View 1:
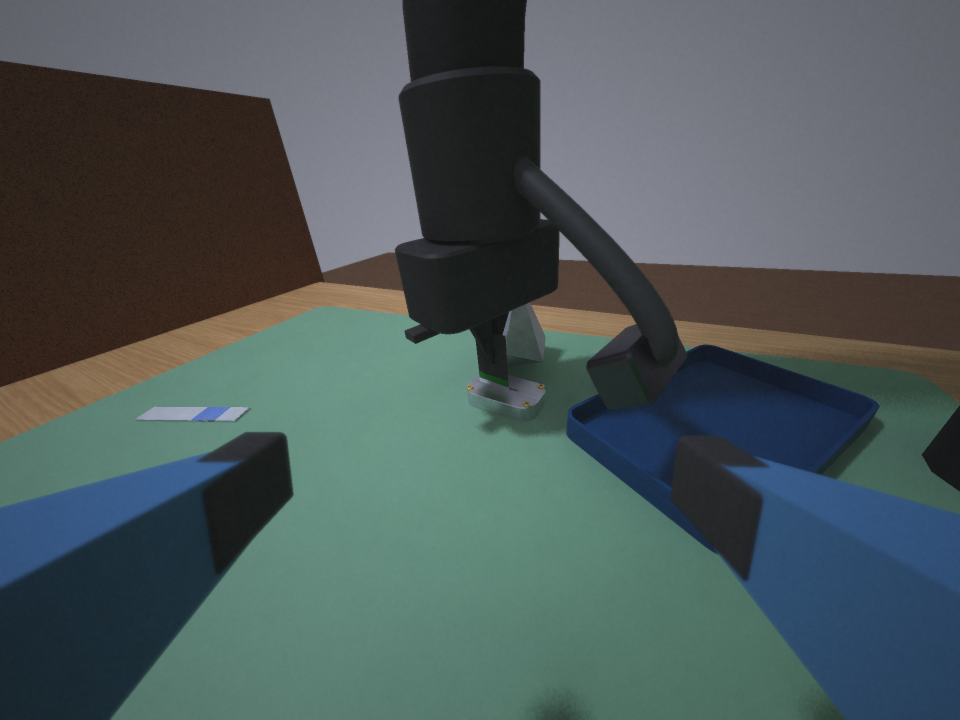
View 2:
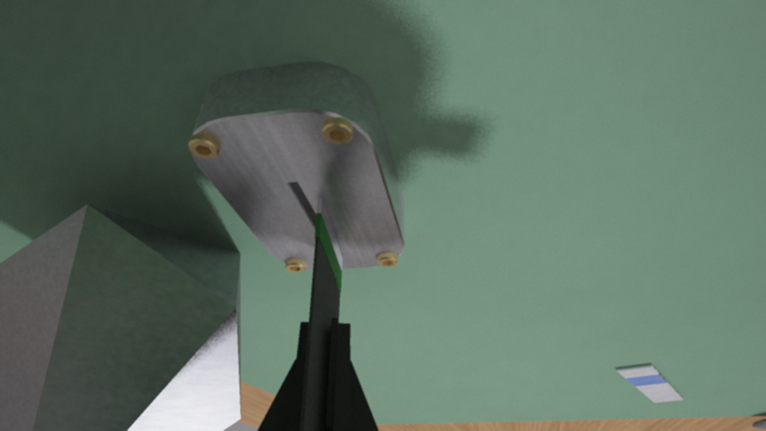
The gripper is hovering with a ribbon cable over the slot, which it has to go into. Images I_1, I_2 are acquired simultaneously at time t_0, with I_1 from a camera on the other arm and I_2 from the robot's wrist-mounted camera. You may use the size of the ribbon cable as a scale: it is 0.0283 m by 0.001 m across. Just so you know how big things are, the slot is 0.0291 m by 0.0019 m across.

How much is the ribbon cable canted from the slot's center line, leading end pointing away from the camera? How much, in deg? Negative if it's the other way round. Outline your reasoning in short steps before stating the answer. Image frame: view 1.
If it were straight, the ribbon cable would be seen about 57° from end-on
It's seen about 55° from end-on
Its back end leans 57 - 55 = 2° closer to the camera, so its leading end points farther from the camera
Final answer: +2
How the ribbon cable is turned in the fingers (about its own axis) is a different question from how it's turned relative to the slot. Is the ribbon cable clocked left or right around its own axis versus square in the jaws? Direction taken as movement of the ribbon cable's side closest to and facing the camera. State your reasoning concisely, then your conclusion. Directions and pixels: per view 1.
Across its leading end, its midline runs from (480,381) to (508,391)
Square in the fingers, that would run from (482,379) to (506,393)
So it's rolled about 12° right
Final answer: Right
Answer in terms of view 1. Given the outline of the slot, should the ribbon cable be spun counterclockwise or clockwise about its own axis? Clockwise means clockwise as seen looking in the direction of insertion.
Counterclockwise
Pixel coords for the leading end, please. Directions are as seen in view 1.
(494,385)
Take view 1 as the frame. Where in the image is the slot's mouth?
(501,386)
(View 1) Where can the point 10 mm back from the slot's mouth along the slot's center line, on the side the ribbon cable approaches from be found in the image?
(500,375)
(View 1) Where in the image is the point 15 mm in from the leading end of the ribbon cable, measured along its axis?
(492,370)
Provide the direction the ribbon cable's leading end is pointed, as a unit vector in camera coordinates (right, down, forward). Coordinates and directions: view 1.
[0.09, 0.86, 0.51]
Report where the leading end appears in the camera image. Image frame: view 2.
(331,231)
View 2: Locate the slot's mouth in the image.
(313,219)
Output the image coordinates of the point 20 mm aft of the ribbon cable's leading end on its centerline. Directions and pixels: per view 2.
(326,308)
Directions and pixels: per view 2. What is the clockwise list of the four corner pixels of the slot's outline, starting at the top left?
(288,183), (296,182), (334,248), (327,249)
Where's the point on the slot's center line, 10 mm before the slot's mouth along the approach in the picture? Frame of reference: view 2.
(309,256)
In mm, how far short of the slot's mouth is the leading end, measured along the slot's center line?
0.4 mm
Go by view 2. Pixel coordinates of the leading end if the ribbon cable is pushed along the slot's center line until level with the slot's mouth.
(331,229)
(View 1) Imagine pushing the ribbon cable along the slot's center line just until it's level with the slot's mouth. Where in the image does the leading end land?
(494,386)
